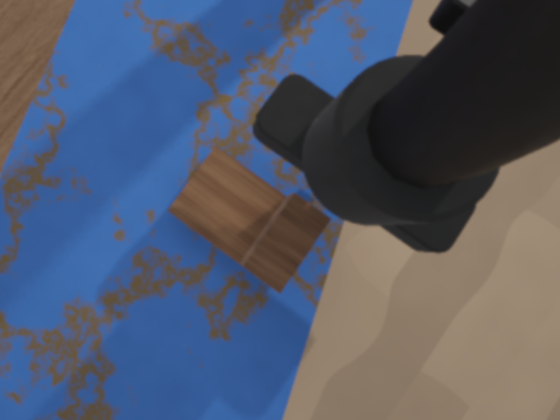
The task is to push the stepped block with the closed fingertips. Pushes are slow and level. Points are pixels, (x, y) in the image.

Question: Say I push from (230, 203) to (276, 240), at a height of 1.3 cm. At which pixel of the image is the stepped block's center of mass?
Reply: (261, 228)

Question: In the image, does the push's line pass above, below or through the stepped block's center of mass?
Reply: Through it

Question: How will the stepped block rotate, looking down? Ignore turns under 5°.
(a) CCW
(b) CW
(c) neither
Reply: c
